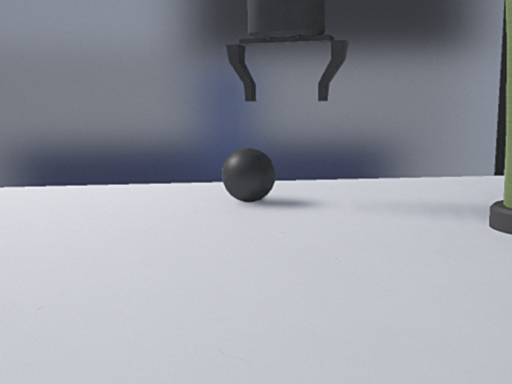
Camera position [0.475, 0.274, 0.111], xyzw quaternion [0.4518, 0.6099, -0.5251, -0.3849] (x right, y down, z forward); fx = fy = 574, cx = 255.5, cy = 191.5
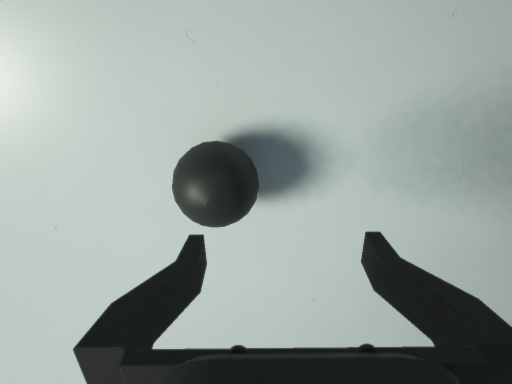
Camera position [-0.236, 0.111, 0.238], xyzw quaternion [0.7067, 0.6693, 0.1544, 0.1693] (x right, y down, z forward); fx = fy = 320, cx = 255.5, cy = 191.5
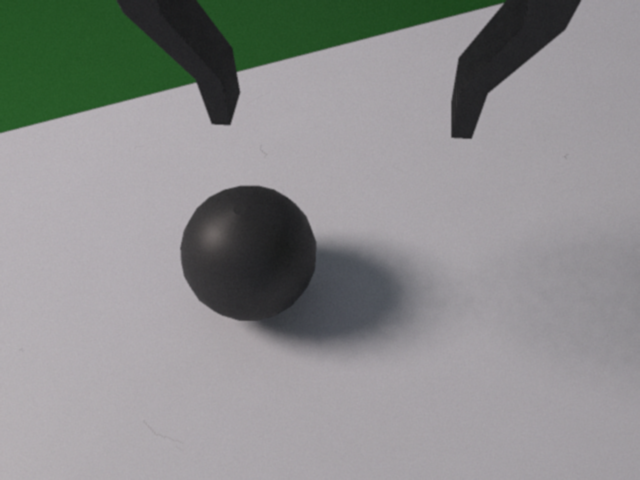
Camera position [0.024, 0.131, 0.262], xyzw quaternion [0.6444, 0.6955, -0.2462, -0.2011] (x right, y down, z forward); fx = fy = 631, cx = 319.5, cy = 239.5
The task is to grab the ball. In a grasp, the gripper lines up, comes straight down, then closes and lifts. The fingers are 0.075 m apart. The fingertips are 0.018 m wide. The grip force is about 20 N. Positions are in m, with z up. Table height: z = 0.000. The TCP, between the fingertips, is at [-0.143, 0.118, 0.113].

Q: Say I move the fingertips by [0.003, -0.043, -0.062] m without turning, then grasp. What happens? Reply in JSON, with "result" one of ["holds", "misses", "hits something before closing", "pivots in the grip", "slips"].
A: {"result": "slips"}

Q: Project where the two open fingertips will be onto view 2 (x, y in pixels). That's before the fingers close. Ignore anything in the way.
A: [155, 198] and [268, 196]

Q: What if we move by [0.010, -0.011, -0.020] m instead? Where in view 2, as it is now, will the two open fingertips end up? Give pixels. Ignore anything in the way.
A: [192, 242] and [329, 240]

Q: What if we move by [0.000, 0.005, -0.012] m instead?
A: [218, 235] and [365, 233]

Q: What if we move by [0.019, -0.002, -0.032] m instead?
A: [214, 242] and [341, 240]
